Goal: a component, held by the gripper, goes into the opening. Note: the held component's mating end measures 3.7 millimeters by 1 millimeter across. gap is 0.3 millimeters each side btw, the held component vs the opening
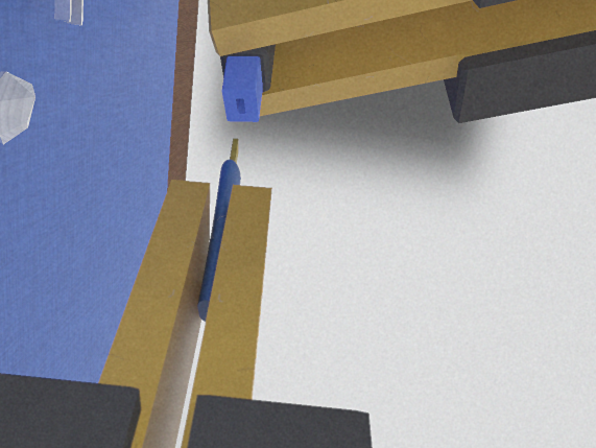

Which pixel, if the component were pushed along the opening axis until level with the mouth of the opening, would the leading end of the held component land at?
(242, 95)

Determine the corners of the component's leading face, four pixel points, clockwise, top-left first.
(232, 137), (238, 138), (238, 151), (233, 150)

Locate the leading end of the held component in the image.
(235, 144)

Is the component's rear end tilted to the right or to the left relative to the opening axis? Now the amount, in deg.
1 degree left

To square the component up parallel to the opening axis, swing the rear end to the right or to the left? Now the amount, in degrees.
1 degree right

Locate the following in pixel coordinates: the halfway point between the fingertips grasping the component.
(220, 236)

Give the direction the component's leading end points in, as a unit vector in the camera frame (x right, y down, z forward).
[0.14, -0.91, 0.38]

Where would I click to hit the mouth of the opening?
(240, 106)

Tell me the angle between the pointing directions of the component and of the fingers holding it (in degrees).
27

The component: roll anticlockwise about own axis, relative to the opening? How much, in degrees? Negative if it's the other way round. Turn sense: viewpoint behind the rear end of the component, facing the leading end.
-5

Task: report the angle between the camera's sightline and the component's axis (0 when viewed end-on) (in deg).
54

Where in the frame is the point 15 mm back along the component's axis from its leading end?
(223, 218)

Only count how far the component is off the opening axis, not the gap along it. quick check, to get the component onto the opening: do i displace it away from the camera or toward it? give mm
away from the camera, 3.0 mm

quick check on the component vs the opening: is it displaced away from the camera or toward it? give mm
toward the camera, 3.0 mm
